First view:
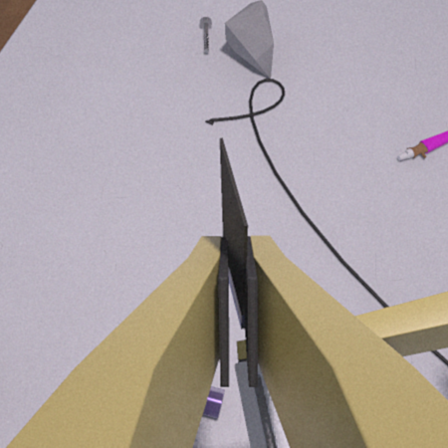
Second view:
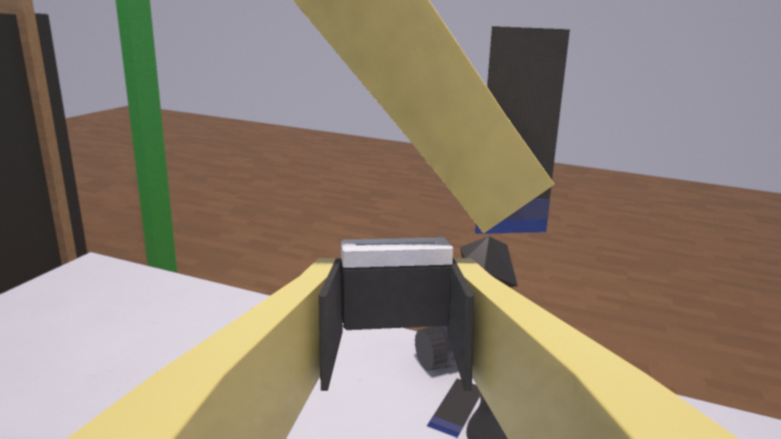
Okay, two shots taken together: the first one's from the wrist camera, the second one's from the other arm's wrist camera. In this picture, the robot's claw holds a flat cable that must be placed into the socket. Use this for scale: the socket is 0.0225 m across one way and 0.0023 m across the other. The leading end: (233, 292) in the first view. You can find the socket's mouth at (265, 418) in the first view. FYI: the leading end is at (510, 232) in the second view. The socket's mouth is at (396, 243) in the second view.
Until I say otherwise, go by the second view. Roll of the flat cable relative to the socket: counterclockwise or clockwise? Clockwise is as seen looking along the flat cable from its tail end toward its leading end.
Counterclockwise
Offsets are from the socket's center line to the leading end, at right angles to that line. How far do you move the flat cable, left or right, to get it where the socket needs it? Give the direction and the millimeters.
32.3 mm left
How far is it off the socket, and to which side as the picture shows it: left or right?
32.3 mm to the right
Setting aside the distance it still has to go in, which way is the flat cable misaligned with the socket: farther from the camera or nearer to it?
Farther
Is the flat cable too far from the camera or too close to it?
Too far from the camera, by 9.8 mm.
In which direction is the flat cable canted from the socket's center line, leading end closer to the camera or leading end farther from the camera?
Farther
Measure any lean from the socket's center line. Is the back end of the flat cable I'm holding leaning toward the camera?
Yes.
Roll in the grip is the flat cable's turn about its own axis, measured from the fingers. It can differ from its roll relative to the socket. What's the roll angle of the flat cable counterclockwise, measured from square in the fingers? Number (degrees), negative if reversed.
13
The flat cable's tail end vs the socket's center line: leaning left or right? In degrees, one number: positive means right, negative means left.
1
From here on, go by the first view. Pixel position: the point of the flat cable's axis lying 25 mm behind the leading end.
(233, 251)
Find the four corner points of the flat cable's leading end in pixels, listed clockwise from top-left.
(222, 258), (226, 257), (245, 328), (241, 329)
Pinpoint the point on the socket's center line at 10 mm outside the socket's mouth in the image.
(265, 409)
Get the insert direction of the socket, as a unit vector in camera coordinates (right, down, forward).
[0.09, 0.50, 0.86]
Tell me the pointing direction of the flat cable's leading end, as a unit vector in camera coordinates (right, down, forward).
[0.04, 0.52, 0.85]
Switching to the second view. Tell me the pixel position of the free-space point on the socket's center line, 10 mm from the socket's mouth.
(397, 208)
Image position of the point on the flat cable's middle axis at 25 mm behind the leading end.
(519, 146)
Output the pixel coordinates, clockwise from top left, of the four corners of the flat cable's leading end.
(474, 232), (544, 230), (546, 232), (476, 234)
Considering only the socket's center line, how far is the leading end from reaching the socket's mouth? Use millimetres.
2.0 mm
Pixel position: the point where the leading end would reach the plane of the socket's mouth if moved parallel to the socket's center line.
(510, 239)
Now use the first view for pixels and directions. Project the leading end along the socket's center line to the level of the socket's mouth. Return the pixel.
(234, 295)
